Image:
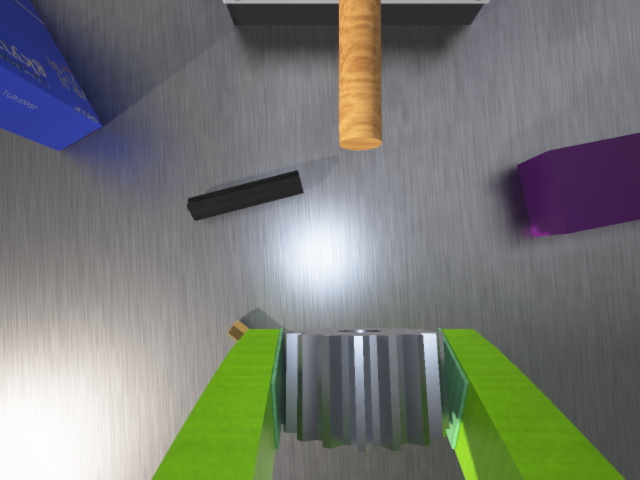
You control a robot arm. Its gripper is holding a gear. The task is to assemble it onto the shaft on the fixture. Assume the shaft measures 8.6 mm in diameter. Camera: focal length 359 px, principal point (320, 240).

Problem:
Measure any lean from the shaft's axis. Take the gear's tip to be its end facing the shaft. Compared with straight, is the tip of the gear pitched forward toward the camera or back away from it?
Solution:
The tip is pitched back away from the camera.
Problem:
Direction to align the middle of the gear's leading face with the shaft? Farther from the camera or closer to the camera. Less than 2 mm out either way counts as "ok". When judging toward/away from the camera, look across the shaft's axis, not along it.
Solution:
ok
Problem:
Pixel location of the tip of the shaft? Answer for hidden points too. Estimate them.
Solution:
(360, 144)
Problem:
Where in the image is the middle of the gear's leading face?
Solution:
(360, 331)
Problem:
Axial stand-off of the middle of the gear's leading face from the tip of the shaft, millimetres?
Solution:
37.6 mm
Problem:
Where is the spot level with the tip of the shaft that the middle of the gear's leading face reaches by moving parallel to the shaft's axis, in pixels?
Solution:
(359, 144)
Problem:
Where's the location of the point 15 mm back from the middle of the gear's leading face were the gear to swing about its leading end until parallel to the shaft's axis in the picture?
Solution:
(360, 407)
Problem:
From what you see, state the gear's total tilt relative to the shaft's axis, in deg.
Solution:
9 degrees
